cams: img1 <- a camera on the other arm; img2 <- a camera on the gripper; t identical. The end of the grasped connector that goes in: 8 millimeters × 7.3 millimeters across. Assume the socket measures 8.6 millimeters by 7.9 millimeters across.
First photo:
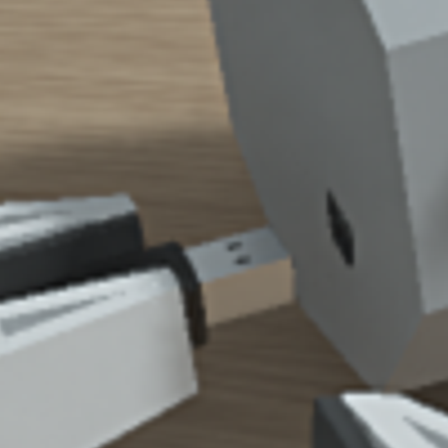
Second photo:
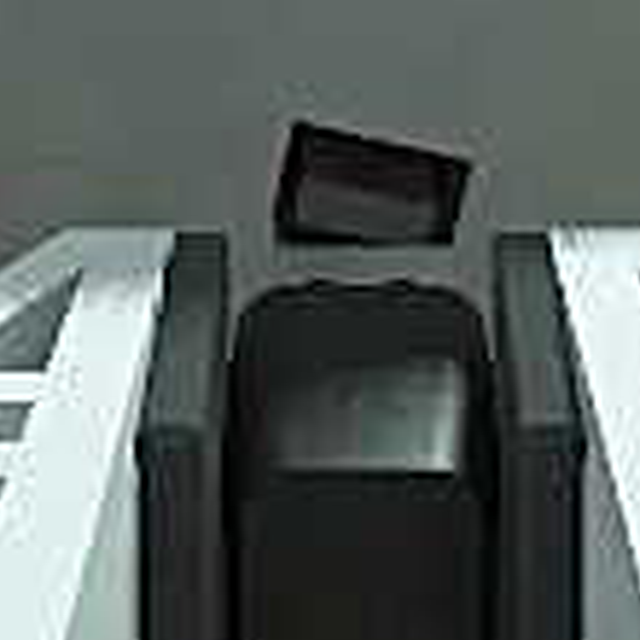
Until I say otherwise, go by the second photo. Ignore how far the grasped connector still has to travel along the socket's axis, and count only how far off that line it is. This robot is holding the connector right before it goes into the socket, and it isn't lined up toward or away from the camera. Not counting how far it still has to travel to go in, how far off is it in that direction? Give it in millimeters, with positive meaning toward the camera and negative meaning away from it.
-3 mm

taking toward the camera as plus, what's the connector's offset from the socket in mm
-3 mm

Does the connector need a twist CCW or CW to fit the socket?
It needs a 13.4° twist CW.
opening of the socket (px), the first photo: [340, 232]
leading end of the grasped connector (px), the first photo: [284, 265]
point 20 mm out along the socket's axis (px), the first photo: [187, 276]
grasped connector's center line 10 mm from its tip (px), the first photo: [208, 287]
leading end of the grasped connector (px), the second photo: [360, 323]
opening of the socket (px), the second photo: [364, 219]
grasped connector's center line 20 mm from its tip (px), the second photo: [360, 489]
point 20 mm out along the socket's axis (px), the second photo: [364, 361]
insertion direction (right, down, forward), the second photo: [0.00, -0.22, 0.98]
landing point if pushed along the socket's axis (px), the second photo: [360, 272]
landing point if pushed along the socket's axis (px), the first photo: [342, 248]

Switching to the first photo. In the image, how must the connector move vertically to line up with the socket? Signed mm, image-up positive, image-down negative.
+2 mm

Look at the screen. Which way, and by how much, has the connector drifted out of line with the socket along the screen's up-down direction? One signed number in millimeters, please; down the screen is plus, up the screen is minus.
+2 mm
